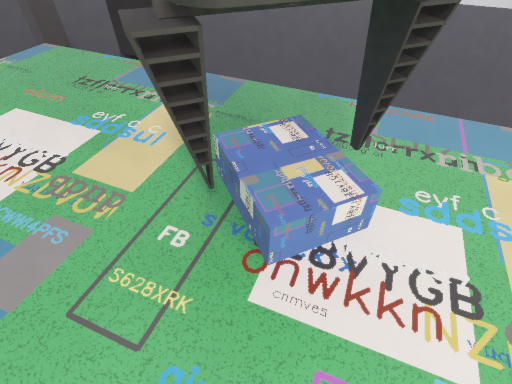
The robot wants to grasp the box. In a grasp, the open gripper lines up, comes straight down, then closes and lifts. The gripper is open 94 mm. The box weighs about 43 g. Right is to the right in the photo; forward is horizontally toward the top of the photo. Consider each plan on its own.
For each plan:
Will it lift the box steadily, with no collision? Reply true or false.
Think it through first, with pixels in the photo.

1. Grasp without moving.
Open fingertips: (212, 184) and (352, 147)
Their height above the table: 26 mm
Way in: clear.
The fingers overlap it by 4 mm from their tips.
Width at the pads: 65 mm
Once gripped, the pads press on it head-on.
Weight: about 43 g
Center of mass: (287, 178), 1 mm horizontally from the middle of where it's gripped
The pads can hold that.
Answer: true

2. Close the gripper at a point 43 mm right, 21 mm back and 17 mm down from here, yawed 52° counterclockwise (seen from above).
Open fingertips: (360, 280) and (362, 163)
Their height above the table: 9 mm
Way in: clear.
The fingers overlap it by 21 mm from their tips.
They meet a corner or a slope.
That's too steep for friction to hold.
Answer: false
